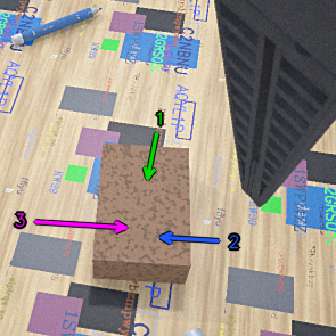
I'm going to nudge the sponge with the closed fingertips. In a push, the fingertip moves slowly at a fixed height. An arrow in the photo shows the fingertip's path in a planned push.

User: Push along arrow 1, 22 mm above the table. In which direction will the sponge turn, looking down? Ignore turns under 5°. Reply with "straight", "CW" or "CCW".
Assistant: straight
